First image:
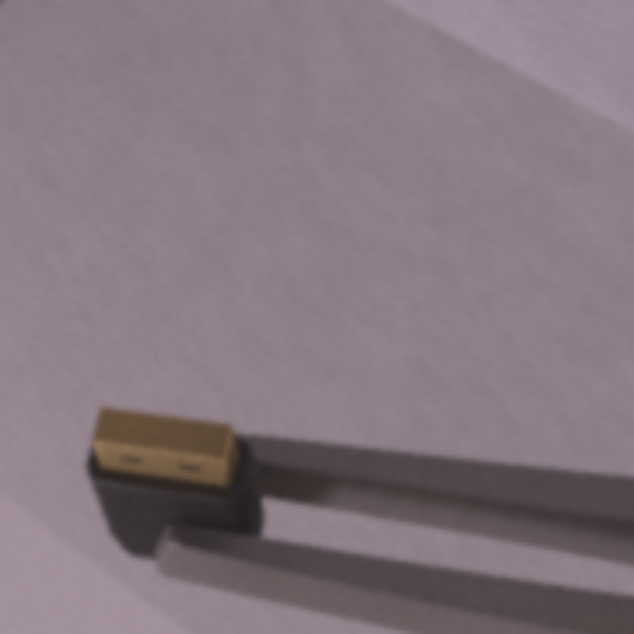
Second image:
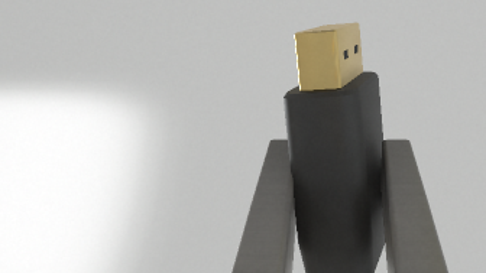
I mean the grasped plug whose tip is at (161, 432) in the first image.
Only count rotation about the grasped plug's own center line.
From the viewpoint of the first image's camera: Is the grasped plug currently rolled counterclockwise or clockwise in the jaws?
clockwise
